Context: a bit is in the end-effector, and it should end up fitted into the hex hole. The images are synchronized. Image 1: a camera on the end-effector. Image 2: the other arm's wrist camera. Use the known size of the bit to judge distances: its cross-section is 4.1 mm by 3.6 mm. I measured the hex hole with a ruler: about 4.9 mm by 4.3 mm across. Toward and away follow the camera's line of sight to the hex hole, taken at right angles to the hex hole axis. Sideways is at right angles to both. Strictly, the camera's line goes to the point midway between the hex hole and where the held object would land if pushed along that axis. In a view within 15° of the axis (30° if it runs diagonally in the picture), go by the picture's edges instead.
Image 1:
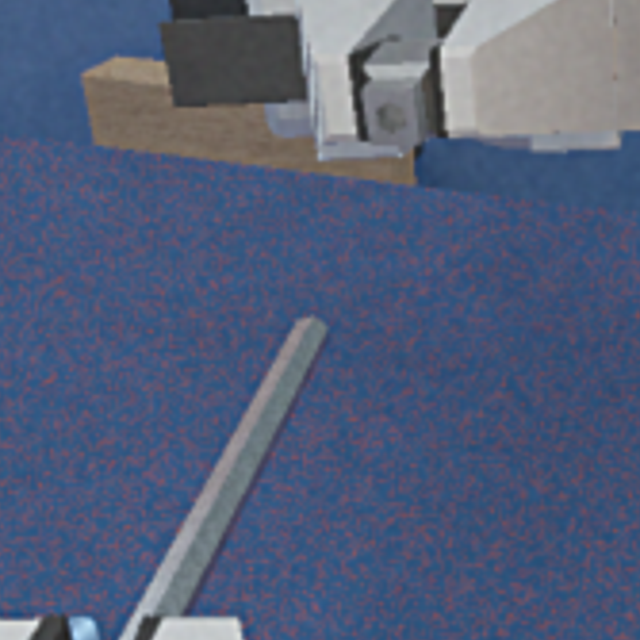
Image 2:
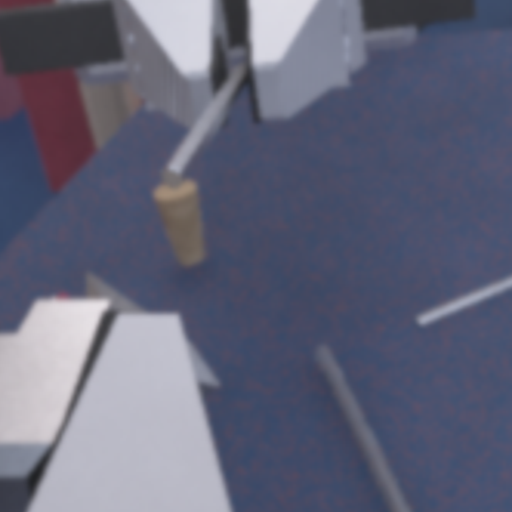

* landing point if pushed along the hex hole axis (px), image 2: [75, 389]
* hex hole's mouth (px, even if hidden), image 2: [79, 334]
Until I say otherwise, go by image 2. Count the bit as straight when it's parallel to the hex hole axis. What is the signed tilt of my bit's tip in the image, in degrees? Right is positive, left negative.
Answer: -3.9°
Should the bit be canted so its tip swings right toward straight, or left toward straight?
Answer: Right
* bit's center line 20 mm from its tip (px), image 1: [254, 442]
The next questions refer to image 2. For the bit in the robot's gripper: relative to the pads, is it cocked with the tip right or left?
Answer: left
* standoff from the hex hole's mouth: 51 mm
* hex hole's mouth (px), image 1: [391, 118]
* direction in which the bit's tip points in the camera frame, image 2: [-0.03, 0.35, -0.93]
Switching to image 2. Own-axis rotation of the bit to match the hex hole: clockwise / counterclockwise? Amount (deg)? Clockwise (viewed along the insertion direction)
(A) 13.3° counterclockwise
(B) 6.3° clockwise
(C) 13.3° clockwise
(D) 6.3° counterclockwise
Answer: A
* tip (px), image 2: [172, 178]
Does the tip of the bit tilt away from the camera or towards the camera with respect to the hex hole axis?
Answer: towards
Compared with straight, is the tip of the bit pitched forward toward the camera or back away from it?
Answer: The tip is pitched forward toward the camera.
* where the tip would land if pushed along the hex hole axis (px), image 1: [408, 165]
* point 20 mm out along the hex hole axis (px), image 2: [126, 238]
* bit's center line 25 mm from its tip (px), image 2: [205, 128]
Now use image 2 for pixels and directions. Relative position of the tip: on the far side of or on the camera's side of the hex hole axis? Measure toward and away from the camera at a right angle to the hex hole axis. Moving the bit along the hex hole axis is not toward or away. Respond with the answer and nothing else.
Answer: far side
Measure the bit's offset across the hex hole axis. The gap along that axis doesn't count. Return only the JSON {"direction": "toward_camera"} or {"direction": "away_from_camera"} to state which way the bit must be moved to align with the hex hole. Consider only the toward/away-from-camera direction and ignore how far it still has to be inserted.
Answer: {"direction": "toward_camera"}
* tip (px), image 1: [313, 330]
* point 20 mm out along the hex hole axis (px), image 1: [358, 166]
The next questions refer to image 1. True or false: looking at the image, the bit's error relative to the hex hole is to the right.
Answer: True
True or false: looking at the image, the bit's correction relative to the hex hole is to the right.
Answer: False
